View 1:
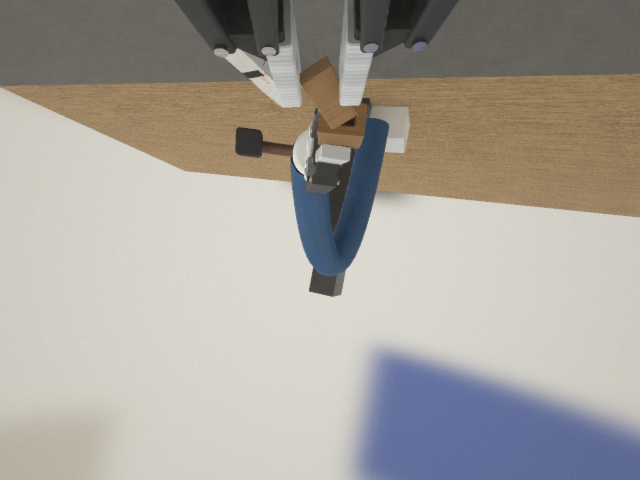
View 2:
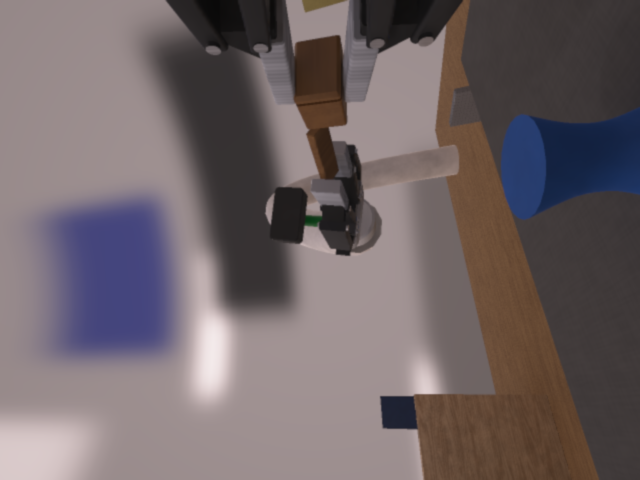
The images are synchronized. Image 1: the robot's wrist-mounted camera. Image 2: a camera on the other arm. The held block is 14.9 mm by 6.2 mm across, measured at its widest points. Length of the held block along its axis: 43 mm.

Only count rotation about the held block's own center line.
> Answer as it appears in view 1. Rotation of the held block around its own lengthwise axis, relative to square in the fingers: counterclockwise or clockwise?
counterclockwise

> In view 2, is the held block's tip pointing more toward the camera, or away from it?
toward
